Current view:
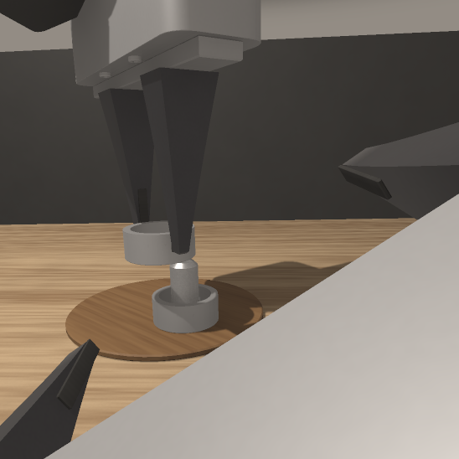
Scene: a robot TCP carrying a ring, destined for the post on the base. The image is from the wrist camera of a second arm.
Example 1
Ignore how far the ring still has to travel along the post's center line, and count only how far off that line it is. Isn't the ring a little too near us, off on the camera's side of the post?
Yes
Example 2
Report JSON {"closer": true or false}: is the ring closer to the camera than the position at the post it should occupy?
{"closer": true}
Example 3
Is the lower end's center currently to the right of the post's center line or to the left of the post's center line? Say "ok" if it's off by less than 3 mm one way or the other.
Left
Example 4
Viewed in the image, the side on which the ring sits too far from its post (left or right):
Left
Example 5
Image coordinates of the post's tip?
(183, 260)
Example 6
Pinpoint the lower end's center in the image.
(160, 255)
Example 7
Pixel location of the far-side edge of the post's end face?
(183, 258)
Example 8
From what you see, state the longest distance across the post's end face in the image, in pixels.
20 px
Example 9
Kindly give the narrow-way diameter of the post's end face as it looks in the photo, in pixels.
5 px
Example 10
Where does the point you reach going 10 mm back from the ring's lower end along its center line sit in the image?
(159, 234)
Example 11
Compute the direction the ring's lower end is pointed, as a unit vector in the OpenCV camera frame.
[0.03, 0.97, 0.24]
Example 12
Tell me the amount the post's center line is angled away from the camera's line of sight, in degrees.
75°
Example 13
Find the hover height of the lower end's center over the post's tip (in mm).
4.7 mm
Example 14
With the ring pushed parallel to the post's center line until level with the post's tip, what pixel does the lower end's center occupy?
(161, 265)
